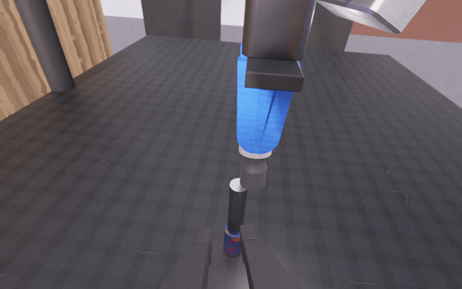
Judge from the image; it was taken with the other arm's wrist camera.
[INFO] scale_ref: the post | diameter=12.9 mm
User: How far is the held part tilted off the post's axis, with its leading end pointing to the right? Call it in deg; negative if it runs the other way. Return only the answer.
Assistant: 2

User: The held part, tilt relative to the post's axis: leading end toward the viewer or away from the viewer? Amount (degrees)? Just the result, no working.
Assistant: 12° toward

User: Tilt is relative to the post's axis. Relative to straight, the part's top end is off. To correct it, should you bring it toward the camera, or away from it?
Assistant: toward
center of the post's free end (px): [239, 184]
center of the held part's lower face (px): [252, 183]
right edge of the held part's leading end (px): [264, 184]
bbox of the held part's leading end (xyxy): [239, 176, 264, 190]
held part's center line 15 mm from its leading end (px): [253, 164]
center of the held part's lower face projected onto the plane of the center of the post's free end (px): [251, 185]
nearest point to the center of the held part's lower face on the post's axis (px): [239, 182]
